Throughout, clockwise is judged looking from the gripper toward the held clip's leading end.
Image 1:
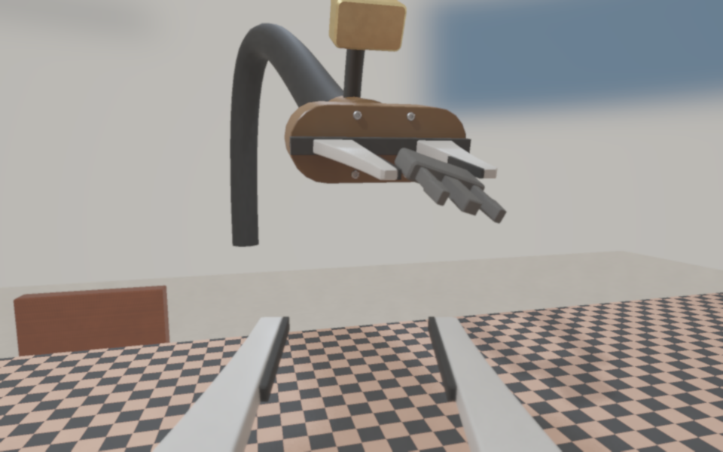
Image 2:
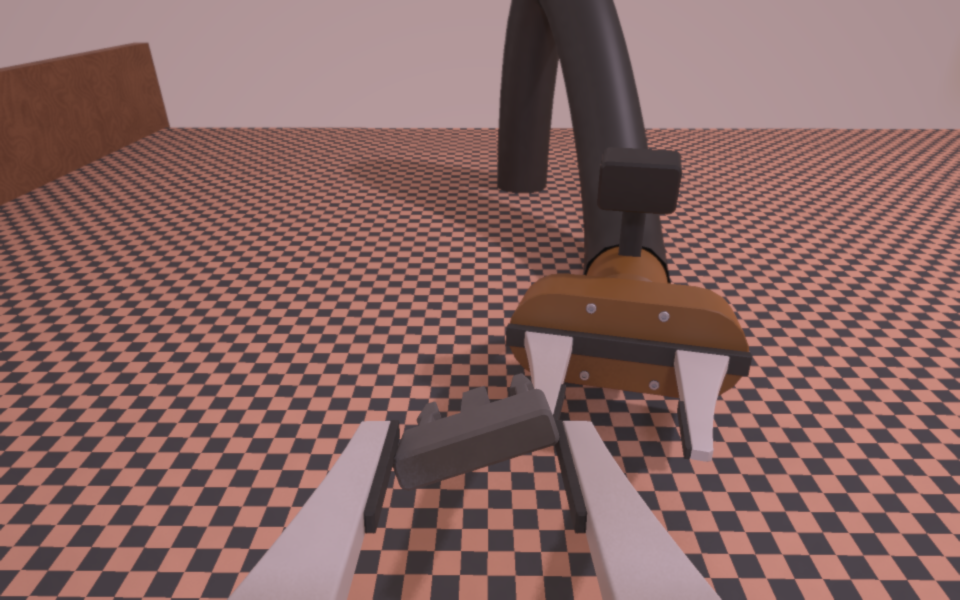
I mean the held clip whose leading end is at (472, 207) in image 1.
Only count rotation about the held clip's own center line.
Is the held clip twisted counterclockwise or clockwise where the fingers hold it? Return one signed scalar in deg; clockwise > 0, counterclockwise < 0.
-18
